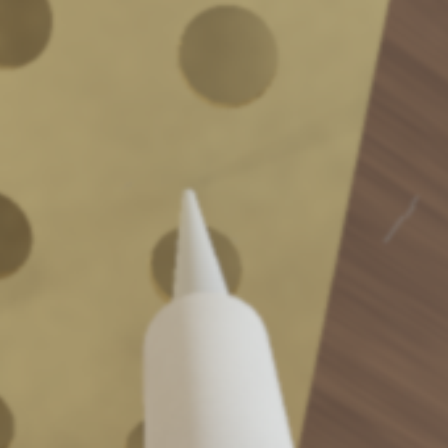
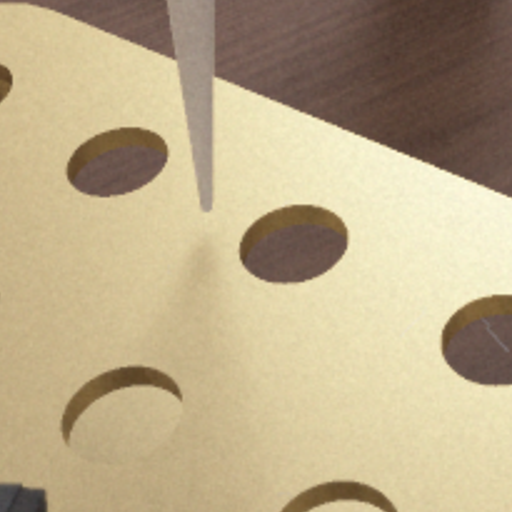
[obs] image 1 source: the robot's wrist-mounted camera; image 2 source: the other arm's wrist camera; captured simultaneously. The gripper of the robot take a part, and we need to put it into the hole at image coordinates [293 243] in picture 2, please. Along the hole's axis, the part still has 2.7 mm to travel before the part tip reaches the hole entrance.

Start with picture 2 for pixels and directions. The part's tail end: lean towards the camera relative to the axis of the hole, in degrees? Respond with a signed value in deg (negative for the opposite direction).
-2
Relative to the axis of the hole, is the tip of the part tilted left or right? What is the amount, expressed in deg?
left, 7 degrees
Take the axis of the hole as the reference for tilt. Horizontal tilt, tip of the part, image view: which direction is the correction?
Right
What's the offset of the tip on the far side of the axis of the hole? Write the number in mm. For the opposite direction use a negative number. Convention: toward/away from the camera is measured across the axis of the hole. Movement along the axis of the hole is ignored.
7.5
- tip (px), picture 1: (188, 194)
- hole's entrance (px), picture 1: (195, 270)
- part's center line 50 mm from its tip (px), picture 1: (205, 346)
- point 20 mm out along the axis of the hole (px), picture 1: (185, 315)
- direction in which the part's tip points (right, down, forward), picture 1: [-0.10, -0.46, 0.88]
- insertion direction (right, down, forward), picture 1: [0.00, -0.39, 0.92]
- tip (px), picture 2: (206, 208)
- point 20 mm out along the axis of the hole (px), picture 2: (268, 126)
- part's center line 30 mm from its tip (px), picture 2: (192, 16)
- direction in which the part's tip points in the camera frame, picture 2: [-0.02, 0.82, 0.57]
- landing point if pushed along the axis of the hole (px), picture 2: (210, 222)
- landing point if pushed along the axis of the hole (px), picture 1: (189, 189)
